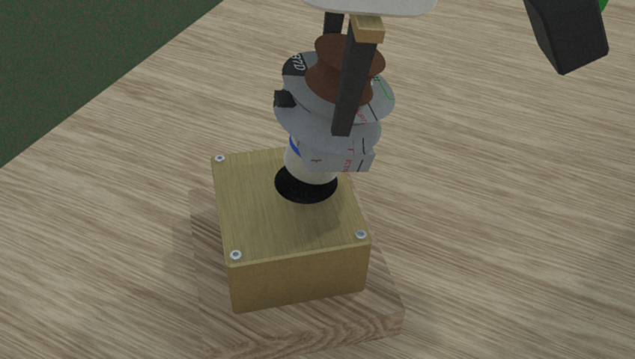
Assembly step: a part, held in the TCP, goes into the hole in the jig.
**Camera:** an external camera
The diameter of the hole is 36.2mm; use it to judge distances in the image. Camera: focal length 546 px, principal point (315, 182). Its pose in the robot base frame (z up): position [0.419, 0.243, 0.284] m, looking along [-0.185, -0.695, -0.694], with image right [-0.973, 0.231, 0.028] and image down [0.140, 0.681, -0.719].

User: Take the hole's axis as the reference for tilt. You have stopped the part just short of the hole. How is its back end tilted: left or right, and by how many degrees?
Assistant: Right, 14°
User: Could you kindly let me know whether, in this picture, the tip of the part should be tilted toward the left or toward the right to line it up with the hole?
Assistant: The tip should be tilted toward the right.
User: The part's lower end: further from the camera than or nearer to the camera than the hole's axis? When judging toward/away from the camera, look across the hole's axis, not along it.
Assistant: further
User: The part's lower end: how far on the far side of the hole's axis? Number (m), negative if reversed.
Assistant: 0.0023
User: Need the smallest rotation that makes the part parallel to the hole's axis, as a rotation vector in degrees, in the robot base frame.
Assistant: [3, 13, 0]
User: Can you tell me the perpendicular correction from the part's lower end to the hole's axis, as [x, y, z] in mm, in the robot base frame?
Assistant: [2.8, 1.6, 0.0]
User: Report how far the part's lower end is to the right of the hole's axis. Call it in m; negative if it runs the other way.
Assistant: 0.0023
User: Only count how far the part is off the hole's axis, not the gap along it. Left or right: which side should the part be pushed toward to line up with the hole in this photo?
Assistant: left
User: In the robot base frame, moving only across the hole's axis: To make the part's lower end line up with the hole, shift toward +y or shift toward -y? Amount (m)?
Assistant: 0.0016 m +y
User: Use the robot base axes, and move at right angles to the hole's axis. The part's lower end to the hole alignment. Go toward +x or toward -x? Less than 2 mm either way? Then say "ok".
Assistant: +x
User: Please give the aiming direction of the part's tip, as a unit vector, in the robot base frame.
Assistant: [0.23, -0.05, -0.97]
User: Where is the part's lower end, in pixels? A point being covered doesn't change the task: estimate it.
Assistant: (310, 165)
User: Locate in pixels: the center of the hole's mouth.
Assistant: (306, 181)
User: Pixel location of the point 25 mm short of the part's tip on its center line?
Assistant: (322, 131)
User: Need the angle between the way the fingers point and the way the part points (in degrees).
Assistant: 8
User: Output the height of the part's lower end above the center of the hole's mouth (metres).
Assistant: 0.0104
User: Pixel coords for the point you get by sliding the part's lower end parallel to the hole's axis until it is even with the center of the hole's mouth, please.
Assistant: (310, 178)
